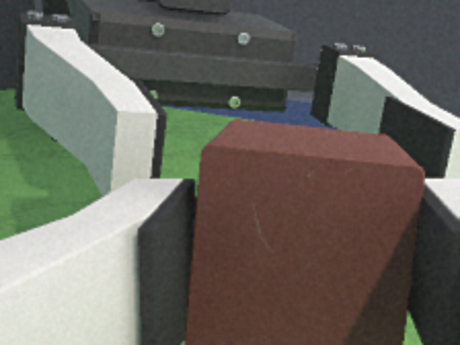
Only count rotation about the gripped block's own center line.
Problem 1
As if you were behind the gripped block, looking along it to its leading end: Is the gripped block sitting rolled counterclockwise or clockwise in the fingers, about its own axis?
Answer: clockwise

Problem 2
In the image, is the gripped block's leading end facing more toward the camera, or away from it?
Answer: away
